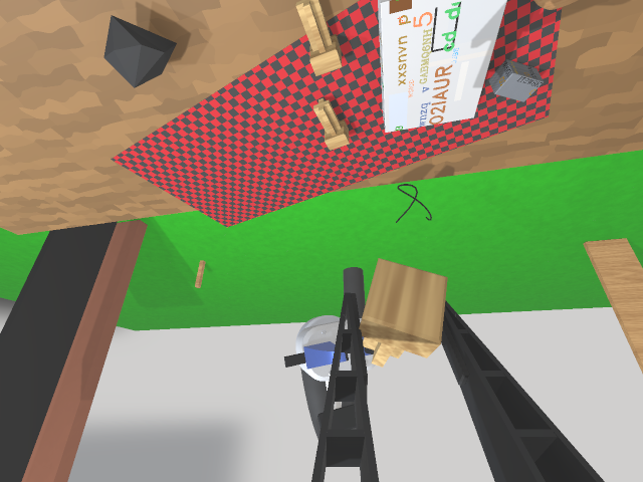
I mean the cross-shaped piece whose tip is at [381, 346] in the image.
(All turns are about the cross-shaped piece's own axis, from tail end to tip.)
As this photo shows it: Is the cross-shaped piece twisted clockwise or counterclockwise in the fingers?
clockwise
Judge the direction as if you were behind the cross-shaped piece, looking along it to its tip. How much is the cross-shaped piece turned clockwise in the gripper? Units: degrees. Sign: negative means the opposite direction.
+19
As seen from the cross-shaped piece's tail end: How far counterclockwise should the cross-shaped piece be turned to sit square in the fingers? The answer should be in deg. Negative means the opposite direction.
+19
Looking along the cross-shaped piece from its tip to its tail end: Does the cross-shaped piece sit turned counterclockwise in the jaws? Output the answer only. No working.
yes
